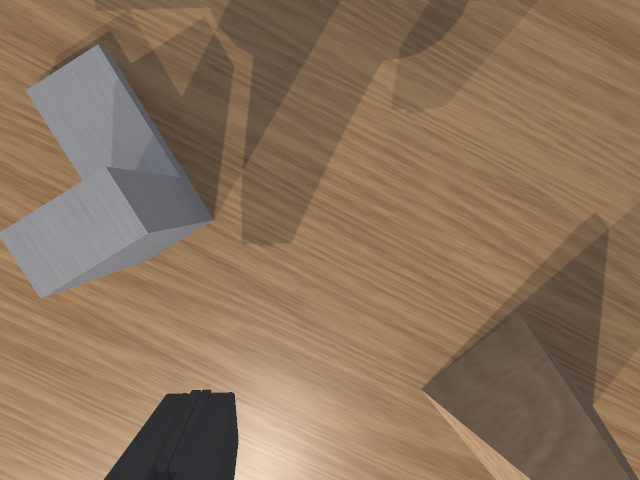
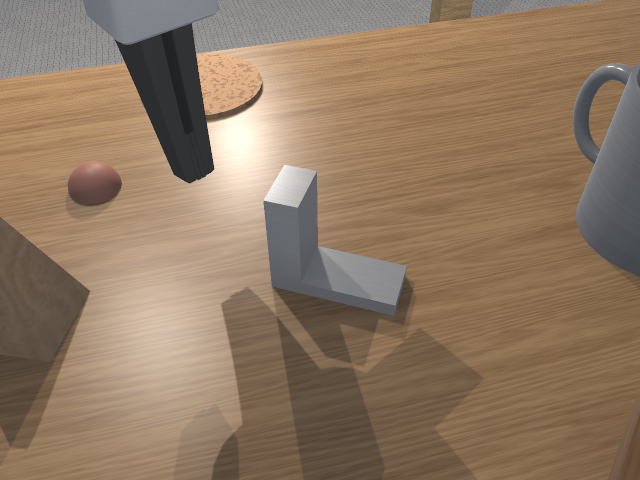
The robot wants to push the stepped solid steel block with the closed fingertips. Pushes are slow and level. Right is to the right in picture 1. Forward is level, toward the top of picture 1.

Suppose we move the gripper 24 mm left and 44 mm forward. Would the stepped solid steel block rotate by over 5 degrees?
No.
